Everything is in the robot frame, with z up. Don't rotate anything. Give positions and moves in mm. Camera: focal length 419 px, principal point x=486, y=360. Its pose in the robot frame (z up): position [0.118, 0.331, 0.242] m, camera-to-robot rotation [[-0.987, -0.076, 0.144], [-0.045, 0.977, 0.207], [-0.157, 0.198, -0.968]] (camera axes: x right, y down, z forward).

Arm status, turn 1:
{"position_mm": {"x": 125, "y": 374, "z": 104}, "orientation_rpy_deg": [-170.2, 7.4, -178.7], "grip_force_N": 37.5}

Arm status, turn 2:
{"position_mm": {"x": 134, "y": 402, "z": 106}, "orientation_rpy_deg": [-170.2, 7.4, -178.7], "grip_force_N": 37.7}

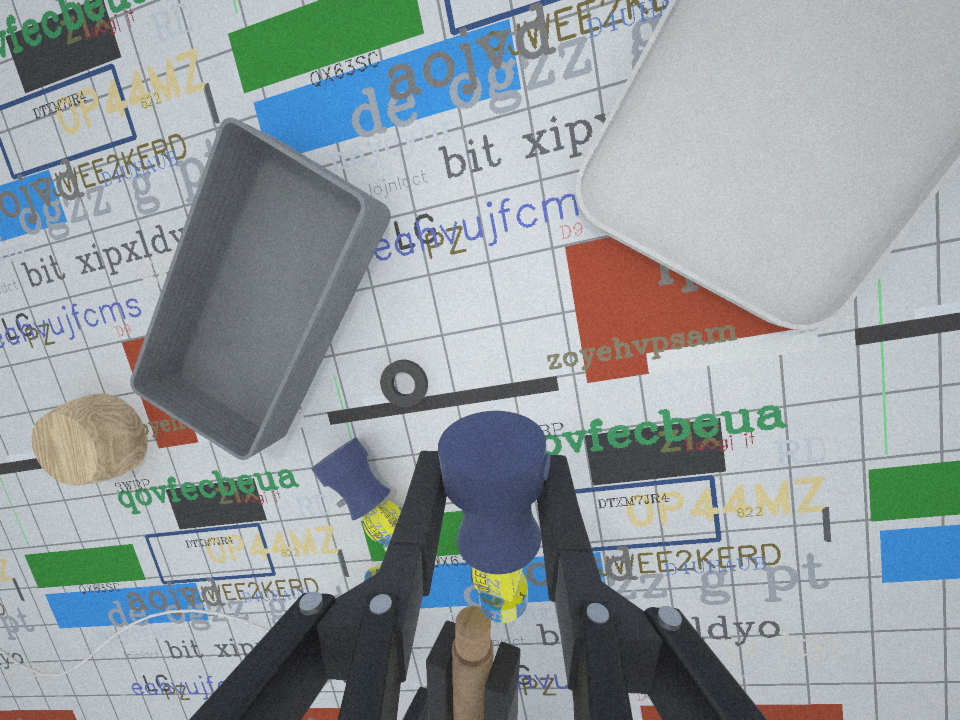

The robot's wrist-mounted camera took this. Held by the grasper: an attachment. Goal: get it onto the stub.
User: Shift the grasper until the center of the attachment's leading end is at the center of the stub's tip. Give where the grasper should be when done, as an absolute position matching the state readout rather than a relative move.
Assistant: {"x": 145, "y": 406, "z": 114}
